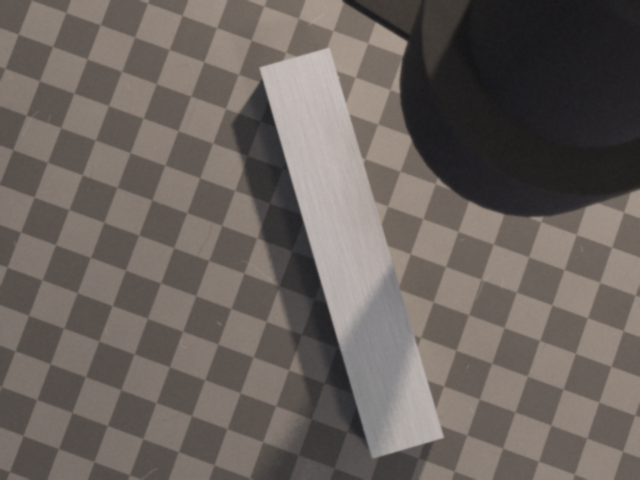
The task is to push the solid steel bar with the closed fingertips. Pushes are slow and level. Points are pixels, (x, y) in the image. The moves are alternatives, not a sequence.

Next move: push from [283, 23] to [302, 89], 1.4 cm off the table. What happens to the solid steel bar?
It slides along with almost no turn.

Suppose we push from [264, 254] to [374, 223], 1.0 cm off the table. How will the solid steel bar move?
It slides, and turns clockwise by about 25° (seen from above).

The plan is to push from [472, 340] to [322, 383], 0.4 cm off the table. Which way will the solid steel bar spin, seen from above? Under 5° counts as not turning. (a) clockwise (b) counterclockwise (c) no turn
a

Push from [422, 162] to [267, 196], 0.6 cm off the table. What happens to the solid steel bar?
It slides, and turns counterclockwise by about 30° (seen from above).
